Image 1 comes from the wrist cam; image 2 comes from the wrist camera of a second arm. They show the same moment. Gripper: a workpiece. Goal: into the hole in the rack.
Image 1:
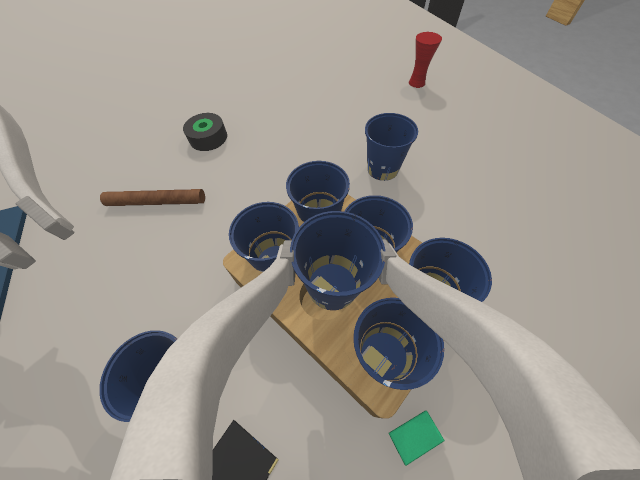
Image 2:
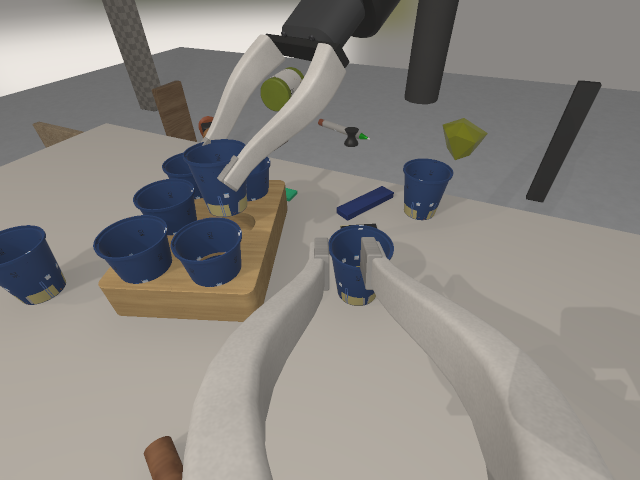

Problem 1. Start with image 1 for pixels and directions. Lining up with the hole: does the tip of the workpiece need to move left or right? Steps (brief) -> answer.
Bottom at (332, 285), hole at (324, 295)
Gap along the axis ≈ 15.1 mm
Pushed straight in, it lands at (332, 294)
Its miss has a component of 8.2 px right
Scale that way ≈ 1.5 px/mm
Offset = 8.2 / 1.5 = 5.5 mm
Final answer: Left
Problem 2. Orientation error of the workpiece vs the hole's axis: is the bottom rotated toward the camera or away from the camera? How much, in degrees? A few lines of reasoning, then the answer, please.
If it were straight, the workpiece would be seen about 22° from end-on
It's seen about 21° from end-on
Its top leans 22 - 21 = 1° toward the camera, so its bottom points away from the camera
Final answer: Away, 1°
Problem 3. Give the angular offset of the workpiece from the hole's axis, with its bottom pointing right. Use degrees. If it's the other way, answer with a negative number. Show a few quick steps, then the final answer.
Bottom at (332, 285)
30 mm back along its center line: (335, 265)
If it were straight, that would be at (332, 264)
The difference has a component of 2.7 px right
At about 1.89 px/mm, that's 2.7 / 1.89 = 1.4 mm
Its top leans asin(1.4 / 30) = 3° that way, so its bottom points left
Final answer: -3
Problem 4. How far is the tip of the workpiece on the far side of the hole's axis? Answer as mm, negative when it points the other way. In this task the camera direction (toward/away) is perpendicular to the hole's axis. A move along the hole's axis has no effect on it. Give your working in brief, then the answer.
Image 1: bottom at (332, 285), hole at (324, 295)
Image 2: bottom at (228, 206), hole at (235, 224)
Let g be the gap along the axis, d the offset away from image 1's camera, and s the offset to the right in image 1
s ≈ 5.4 mm
In image 1 it looks 5.5 mm out along the axis: 0.35 g + 0.94 d - 0.04 s = 5.5
In image 2 it looks 15.1 mm out along the axis: 0.81 g - 0.2 d + 0.55 s = 15.1
Solving: g = 15.1 mm, d = 0.5 mm
Final answer: 0.5
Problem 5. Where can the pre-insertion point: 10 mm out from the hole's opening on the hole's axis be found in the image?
(323, 289)
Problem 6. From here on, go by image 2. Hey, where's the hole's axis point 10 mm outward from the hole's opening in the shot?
(233, 214)
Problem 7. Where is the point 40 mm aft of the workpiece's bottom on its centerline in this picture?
(217, 160)
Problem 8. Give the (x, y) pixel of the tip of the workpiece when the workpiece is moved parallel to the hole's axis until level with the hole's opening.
(231, 221)
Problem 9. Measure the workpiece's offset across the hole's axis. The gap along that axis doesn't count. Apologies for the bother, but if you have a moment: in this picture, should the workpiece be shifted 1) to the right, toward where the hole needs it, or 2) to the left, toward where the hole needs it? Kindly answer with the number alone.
1
